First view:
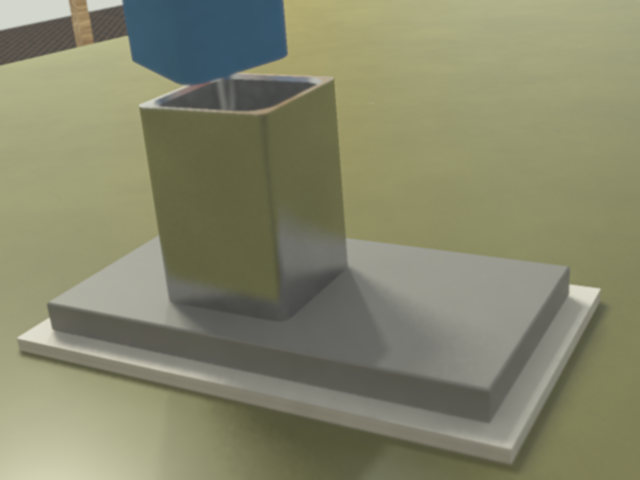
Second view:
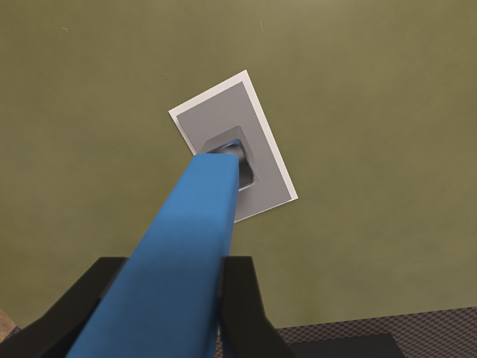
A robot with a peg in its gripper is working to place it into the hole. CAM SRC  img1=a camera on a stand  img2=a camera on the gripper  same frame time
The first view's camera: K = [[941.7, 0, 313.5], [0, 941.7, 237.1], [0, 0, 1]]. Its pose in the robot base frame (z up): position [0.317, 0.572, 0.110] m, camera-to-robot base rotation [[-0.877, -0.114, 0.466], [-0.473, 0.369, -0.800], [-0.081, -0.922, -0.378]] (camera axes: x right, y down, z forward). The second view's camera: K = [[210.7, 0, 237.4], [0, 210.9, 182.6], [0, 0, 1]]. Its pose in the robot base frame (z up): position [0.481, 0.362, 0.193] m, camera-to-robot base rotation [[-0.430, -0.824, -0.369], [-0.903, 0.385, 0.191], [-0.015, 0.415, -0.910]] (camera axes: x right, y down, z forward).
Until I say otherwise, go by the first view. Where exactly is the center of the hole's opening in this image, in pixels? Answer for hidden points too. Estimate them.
(238, 91)
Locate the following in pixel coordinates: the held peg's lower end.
(209, 56)
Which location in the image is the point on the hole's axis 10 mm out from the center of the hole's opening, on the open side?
(233, 48)
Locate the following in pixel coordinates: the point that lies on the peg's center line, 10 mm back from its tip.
(203, 12)
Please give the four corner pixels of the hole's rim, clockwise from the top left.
(148, 104), (220, 74), (325, 78), (260, 111)
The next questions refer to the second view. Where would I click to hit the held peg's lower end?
(216, 174)
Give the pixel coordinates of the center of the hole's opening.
(227, 171)
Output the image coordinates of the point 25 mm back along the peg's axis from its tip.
(208, 197)
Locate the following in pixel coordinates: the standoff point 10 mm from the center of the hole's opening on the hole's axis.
(226, 176)
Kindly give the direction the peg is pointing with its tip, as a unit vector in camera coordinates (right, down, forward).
[0.08, -0.52, 0.85]
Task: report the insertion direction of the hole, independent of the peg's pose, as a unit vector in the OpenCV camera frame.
[0.01, -0.42, 0.91]
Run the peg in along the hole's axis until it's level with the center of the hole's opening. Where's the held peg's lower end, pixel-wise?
(218, 169)
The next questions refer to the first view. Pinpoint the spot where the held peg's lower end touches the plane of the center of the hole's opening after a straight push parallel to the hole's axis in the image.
(214, 95)
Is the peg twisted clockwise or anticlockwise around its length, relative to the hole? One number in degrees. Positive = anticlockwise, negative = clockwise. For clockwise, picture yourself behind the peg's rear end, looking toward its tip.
-25
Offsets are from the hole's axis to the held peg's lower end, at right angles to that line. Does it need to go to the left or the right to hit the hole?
right
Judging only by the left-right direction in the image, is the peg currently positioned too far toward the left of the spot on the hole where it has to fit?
Yes
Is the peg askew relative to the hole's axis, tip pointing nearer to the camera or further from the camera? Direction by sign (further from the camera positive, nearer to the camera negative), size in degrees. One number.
8
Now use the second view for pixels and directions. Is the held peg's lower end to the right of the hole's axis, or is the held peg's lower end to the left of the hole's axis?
left
